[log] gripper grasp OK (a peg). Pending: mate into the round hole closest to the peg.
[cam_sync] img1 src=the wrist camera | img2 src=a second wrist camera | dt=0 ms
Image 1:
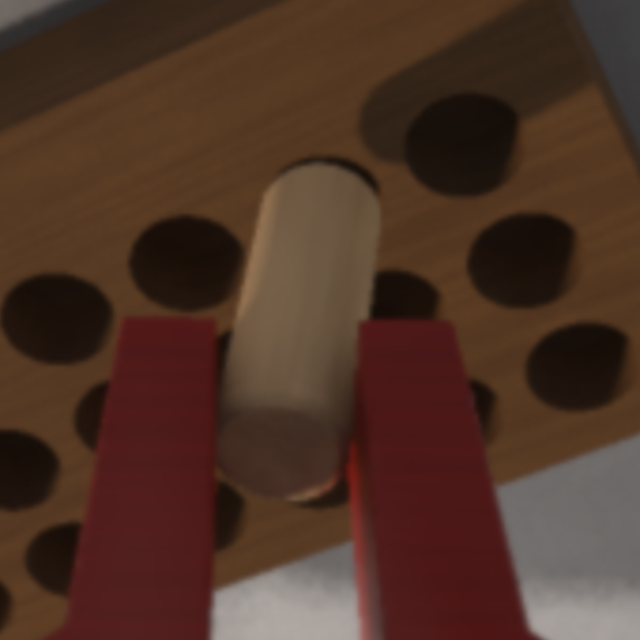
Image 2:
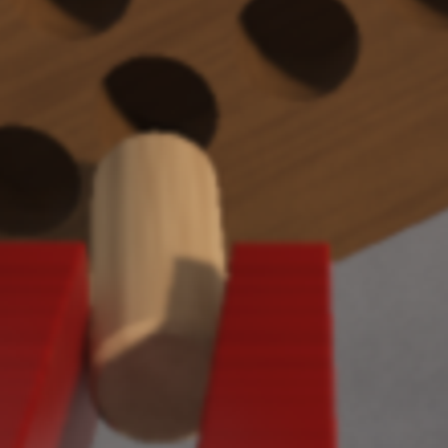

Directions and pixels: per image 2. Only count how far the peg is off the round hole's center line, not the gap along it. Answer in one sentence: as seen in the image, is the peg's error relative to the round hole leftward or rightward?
Its error is rightward.
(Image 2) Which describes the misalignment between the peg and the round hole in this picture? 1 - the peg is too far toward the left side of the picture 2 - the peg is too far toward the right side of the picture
2
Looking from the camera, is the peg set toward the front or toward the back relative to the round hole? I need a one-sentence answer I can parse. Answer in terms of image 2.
It is set toward the back.
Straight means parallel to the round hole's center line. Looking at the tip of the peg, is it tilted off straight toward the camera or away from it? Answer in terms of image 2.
Away
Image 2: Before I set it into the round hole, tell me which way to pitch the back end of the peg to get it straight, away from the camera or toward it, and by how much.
Away from the camera by 2.5°
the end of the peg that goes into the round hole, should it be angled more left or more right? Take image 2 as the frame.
right
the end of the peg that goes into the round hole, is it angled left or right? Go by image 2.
left
